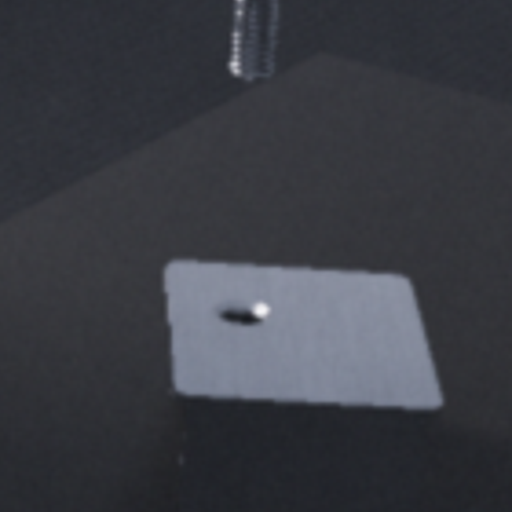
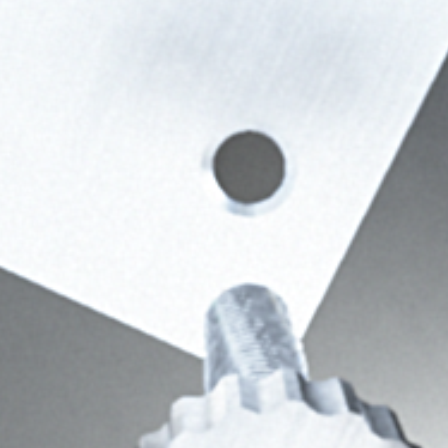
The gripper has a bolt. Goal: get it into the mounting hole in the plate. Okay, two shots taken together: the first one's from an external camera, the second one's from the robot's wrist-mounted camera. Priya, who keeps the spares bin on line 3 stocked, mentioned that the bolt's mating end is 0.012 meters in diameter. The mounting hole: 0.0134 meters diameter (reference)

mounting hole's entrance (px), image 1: [241, 312]
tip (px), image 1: [252, 71]
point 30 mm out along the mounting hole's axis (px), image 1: [250, 219]
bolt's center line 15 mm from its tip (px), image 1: [255, 20]
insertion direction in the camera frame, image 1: [-0.11, 0.82, 0.56]
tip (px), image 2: [248, 323]
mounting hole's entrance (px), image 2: [249, 169]
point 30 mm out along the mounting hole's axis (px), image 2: [249, 205]
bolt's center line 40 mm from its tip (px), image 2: [263, 429]
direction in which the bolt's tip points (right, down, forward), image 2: [-0.06, -0.32, 0.95]
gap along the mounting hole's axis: 72.5 mm
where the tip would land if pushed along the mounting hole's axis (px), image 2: [247, 206]
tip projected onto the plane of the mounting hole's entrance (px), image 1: [232, 303]
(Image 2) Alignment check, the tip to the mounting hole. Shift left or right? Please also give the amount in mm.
right, 0.4 mm
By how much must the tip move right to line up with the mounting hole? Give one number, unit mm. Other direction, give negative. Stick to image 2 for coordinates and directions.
0.4
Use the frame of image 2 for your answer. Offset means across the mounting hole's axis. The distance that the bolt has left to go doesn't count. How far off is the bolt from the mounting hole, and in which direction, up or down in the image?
6.6 mm down
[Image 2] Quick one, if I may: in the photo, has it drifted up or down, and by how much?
Down, 6.6 mm
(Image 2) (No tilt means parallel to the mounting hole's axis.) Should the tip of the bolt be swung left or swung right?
It should be swung right.
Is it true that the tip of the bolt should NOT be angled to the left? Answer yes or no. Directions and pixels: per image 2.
yes
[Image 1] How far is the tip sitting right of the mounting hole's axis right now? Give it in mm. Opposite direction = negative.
-3.0
